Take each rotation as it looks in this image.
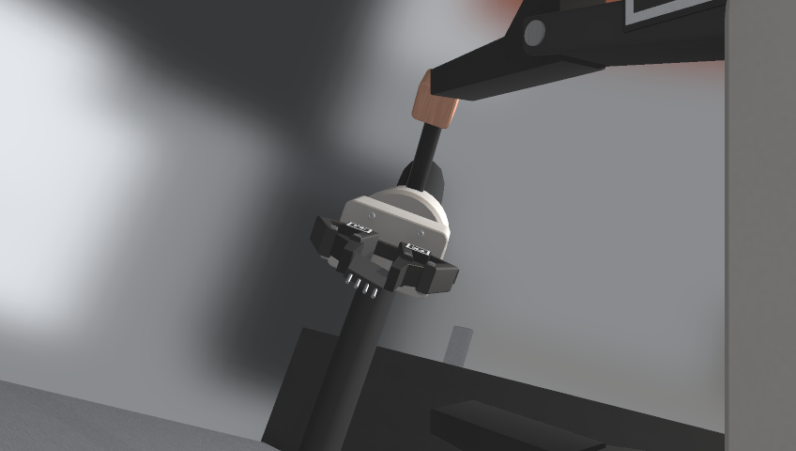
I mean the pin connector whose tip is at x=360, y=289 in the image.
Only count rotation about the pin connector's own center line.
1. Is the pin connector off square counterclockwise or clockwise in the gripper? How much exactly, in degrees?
clockwise, 12.7 degrees
